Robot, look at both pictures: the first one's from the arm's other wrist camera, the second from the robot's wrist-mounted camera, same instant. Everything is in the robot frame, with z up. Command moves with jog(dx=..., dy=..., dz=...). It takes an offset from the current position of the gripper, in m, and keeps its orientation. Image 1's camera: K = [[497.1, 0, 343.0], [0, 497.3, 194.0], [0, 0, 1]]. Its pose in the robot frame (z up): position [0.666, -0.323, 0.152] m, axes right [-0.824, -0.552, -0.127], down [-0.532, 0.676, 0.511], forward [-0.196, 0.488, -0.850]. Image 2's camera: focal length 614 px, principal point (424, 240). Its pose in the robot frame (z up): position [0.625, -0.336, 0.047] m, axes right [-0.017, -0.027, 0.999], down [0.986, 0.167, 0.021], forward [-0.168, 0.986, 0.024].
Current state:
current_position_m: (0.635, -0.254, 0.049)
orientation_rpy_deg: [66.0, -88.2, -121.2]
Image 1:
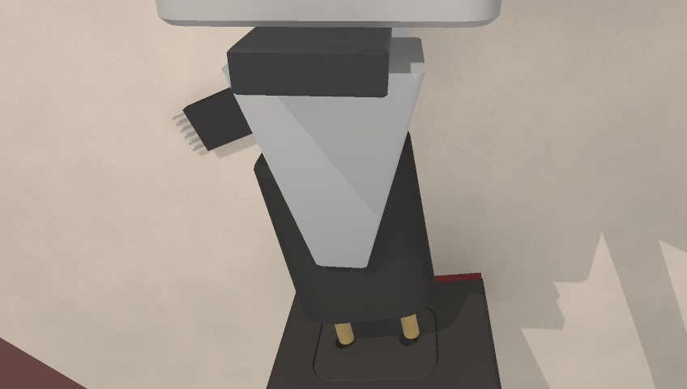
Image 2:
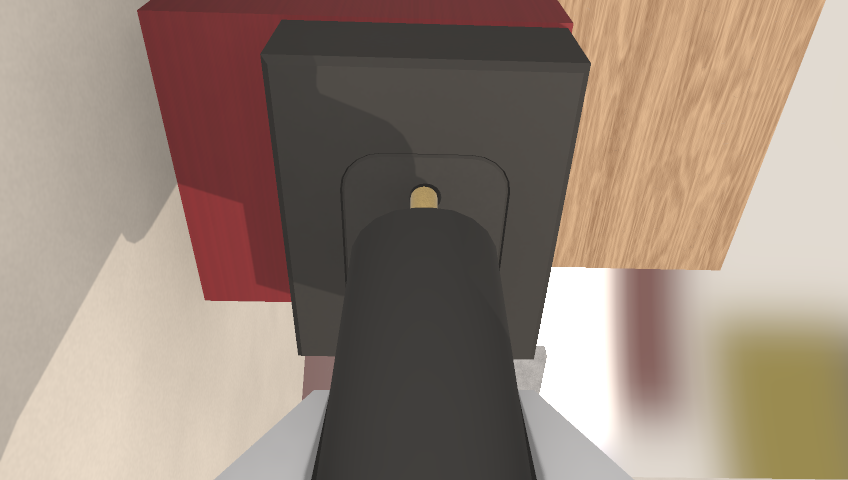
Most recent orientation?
[66.0, -88.2, -121.2]

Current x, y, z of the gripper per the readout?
(0.635, -0.254, 0.049)

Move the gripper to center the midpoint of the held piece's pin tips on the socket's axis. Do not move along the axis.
jog(dx=0.001, dy=0.001, dz=0.000)
